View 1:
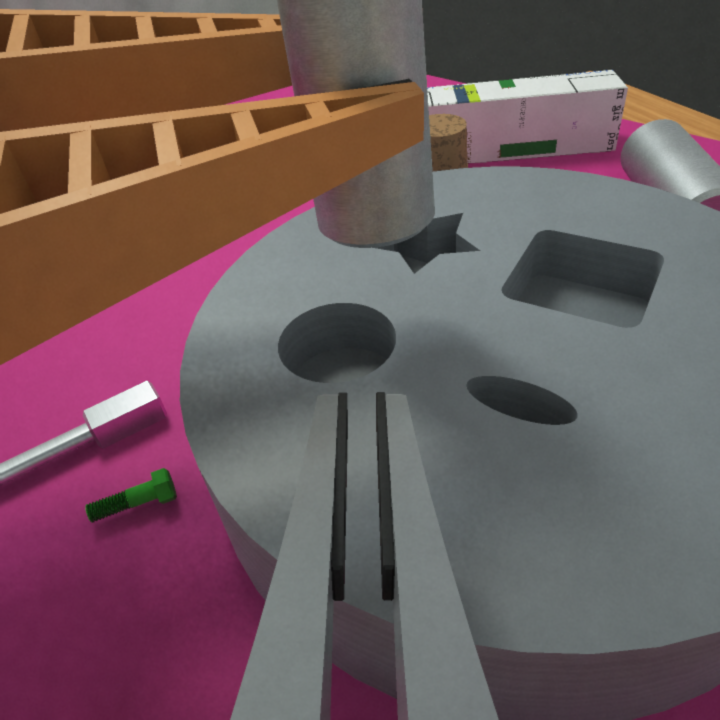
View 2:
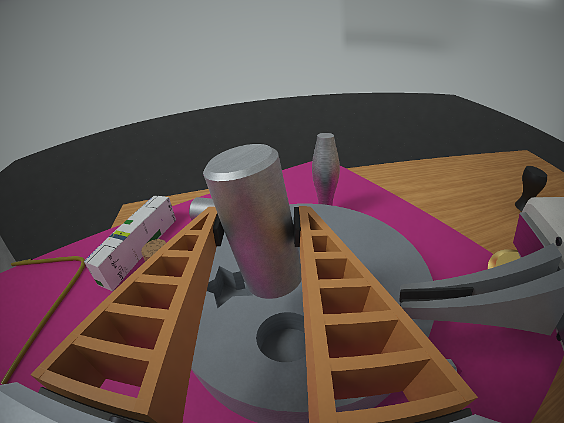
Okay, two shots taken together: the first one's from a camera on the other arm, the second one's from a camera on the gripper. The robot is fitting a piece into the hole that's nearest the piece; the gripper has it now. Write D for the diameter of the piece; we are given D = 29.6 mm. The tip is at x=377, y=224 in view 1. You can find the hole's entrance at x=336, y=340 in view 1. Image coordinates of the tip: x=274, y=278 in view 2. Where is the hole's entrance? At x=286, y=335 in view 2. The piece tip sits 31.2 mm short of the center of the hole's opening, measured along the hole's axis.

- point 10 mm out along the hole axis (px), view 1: x=332, y=312
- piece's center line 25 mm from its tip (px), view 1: x=364, y=124
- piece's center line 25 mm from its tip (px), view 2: x=263, y=241
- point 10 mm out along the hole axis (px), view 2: x=285, y=326
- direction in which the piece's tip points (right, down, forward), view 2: [0.19, 0.82, 0.55]
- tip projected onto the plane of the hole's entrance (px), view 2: x=279, y=314
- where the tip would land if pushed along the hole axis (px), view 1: x=384, y=318
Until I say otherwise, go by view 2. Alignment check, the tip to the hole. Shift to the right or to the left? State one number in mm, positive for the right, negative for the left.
2
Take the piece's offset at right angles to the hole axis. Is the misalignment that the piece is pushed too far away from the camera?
Yes
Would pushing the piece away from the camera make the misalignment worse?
Yes
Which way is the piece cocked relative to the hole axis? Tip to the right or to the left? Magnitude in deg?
right, 7 degrees
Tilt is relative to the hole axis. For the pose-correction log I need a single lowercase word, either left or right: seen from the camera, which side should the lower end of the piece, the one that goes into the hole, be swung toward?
left
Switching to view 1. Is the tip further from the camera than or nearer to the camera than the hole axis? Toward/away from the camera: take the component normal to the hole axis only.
further
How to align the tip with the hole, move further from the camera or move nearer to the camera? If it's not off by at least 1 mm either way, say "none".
nearer
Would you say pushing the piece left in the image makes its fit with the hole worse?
No
